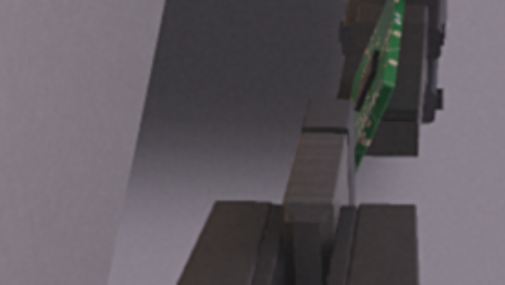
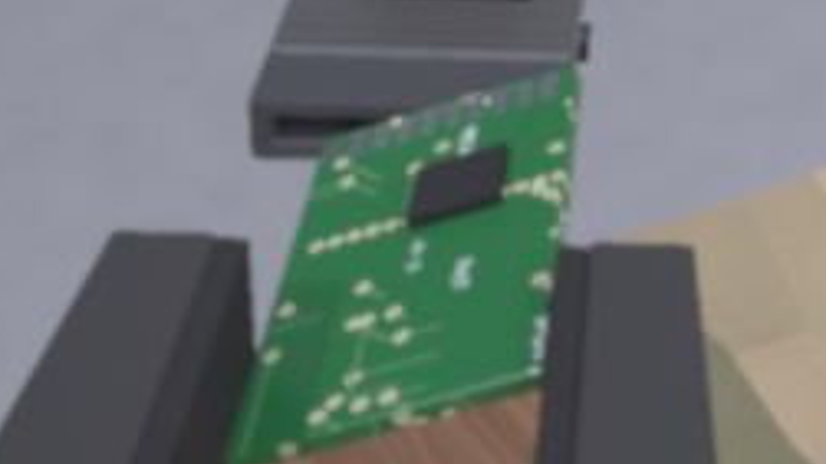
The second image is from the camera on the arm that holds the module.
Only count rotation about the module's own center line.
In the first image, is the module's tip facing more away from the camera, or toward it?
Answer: Toward

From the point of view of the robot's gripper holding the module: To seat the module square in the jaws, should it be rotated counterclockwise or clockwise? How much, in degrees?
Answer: 21° clockwise

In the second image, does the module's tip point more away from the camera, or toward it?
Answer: Away

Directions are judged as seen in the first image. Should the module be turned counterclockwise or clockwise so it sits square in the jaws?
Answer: Counterclockwise

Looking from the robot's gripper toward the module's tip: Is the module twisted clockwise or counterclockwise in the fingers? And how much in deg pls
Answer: 21° counterclockwise
